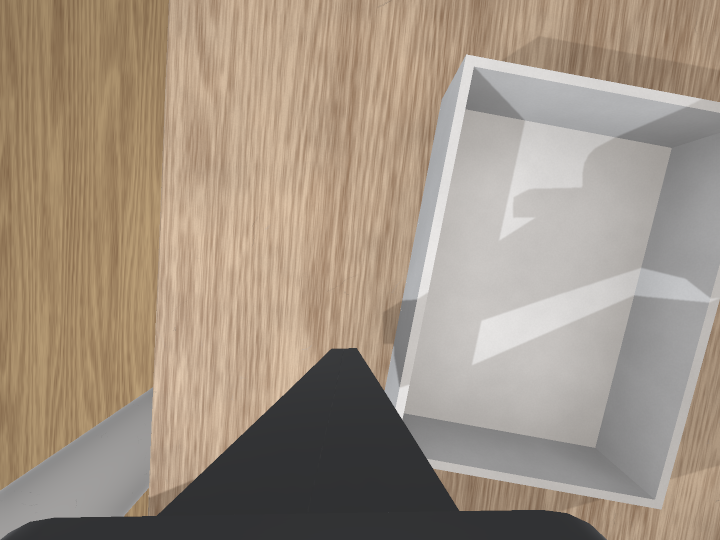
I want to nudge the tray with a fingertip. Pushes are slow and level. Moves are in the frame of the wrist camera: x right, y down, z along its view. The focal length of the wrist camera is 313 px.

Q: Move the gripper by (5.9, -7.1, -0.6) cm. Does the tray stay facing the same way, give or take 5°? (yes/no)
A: no

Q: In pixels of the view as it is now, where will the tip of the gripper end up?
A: (468, 218)

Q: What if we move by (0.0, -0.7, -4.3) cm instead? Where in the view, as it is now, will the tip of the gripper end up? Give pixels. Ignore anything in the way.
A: (338, 380)

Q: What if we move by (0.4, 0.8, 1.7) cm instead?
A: (353, 369)
